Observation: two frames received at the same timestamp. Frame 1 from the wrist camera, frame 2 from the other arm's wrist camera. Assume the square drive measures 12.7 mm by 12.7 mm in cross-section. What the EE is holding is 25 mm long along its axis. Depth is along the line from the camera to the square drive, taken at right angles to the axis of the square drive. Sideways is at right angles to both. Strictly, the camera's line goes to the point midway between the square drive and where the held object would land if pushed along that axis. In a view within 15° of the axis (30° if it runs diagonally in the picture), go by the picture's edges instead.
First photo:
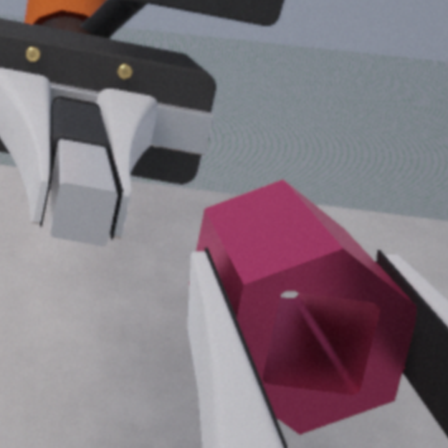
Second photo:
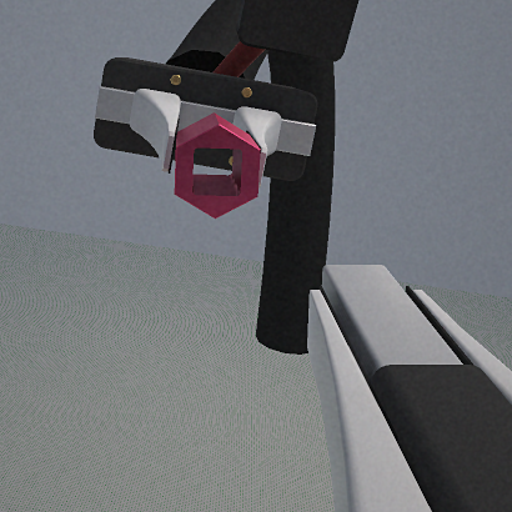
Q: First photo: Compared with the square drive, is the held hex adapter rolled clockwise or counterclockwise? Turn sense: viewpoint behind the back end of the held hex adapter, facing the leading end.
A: Counterclockwise
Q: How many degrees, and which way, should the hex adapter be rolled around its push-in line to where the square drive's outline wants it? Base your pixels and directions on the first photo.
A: 2° clockwise.
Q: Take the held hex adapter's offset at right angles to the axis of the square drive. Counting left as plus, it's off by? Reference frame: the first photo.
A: -28.9 mm
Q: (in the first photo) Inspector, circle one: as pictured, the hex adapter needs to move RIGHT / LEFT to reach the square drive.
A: Left
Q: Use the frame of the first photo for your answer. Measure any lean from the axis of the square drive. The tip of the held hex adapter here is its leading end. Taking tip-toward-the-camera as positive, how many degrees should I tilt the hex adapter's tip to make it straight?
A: -2 degrees
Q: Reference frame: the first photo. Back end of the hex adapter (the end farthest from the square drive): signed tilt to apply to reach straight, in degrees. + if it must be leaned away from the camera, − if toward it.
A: -2°
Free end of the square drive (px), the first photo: (83, 214)
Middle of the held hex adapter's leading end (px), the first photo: (265, 256)
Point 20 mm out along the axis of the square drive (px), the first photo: (87, 252)
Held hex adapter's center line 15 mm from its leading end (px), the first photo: (296, 304)
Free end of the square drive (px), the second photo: (352, 294)
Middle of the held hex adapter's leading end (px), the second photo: (217, 172)
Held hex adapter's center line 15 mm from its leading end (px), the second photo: (214, 160)
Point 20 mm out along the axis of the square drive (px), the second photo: (328, 253)
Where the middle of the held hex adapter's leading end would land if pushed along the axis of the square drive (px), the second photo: (228, 229)
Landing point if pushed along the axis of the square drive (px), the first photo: (210, 174)
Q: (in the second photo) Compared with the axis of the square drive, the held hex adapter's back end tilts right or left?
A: Left
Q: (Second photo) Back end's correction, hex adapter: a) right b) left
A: a
